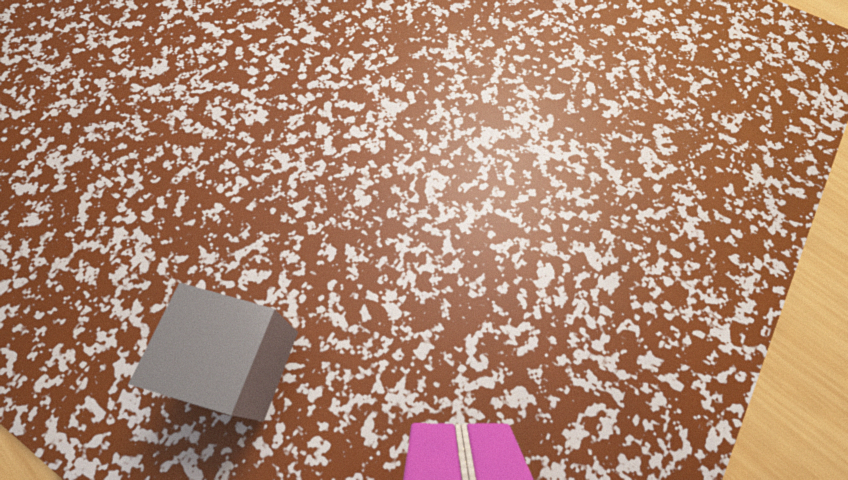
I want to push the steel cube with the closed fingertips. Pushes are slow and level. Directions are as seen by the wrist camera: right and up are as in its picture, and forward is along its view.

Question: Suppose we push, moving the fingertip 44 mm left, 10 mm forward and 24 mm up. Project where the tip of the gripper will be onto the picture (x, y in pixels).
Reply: [266, 325]

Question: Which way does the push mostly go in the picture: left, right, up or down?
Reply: left

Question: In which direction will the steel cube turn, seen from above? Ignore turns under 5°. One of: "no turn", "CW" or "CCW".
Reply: CCW
